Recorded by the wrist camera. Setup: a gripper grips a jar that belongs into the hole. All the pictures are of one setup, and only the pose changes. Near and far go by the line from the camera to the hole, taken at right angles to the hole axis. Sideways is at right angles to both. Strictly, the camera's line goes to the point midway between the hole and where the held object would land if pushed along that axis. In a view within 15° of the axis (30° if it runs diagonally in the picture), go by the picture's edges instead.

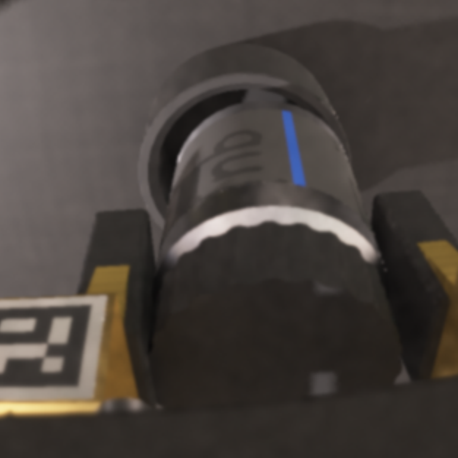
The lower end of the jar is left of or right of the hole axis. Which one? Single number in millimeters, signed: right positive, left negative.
3.5

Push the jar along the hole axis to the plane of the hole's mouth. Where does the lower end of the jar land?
(261, 172)

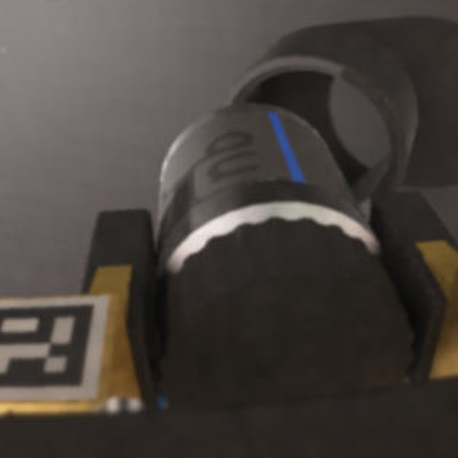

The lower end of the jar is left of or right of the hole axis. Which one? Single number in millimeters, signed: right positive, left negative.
-7.8

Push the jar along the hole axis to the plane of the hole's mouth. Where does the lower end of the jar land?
(274, 141)

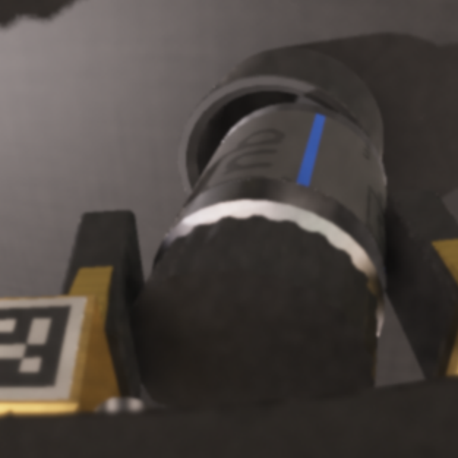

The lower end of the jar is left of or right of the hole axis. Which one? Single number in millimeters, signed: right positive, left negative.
5.5

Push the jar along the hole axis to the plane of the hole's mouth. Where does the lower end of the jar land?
(304, 168)

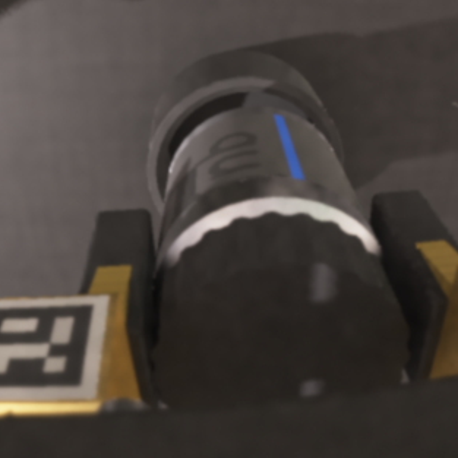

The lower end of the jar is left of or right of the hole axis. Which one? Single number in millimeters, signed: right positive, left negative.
0.9

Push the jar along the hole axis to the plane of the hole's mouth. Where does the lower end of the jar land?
(248, 160)

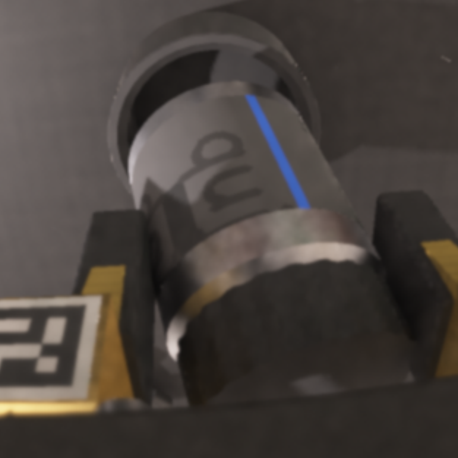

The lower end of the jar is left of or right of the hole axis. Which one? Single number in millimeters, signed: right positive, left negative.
-0.1

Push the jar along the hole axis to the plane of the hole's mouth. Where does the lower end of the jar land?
(214, 136)
